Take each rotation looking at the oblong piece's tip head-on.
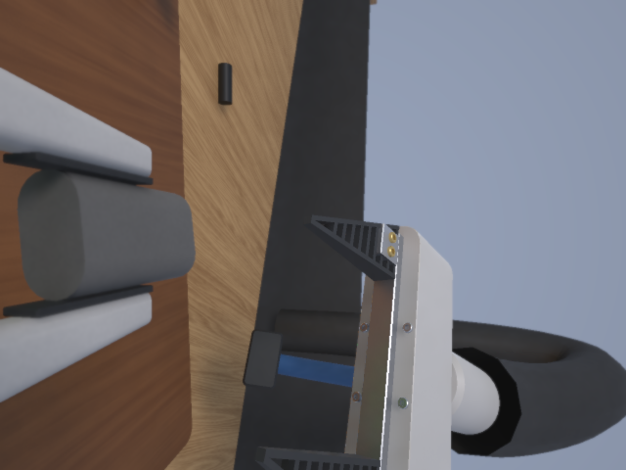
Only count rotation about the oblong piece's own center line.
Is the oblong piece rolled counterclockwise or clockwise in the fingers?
Clockwise
